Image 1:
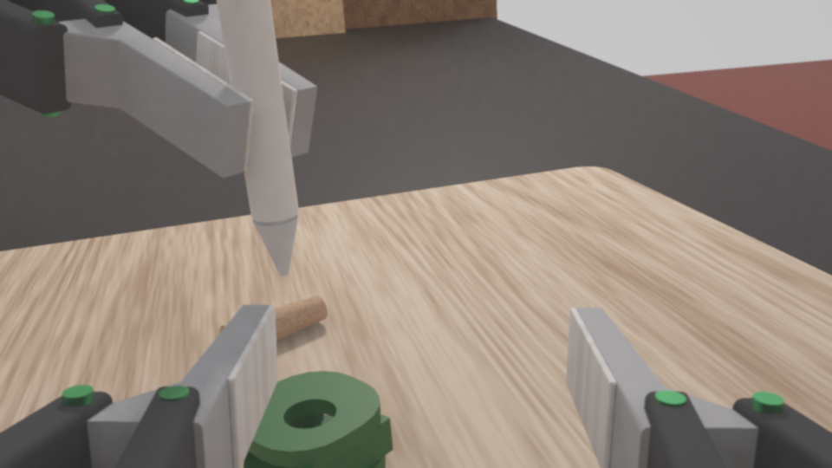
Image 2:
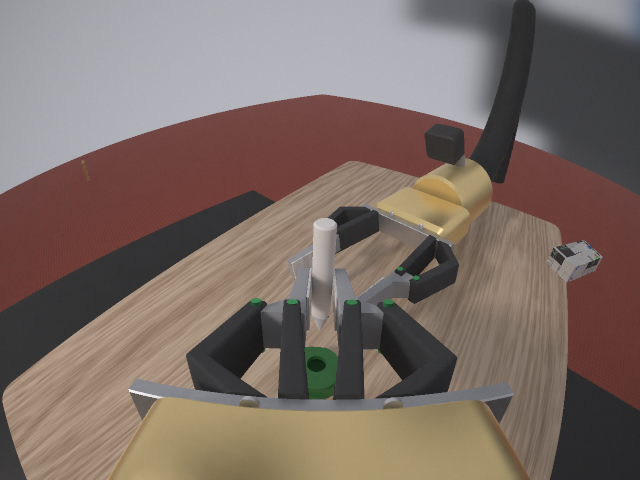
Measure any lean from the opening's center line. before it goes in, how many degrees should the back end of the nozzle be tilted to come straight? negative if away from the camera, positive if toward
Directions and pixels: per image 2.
+2°
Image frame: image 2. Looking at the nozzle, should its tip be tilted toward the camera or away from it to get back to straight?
away
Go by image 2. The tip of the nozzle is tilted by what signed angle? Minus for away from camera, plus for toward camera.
+2°
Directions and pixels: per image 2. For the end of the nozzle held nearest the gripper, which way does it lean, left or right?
right
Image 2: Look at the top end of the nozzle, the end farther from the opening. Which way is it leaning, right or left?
Right
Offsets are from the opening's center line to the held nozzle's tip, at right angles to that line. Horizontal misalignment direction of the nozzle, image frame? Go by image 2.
right
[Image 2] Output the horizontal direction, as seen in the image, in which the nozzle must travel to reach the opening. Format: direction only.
left
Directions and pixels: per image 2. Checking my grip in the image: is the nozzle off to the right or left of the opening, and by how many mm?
Right, 2.5 mm
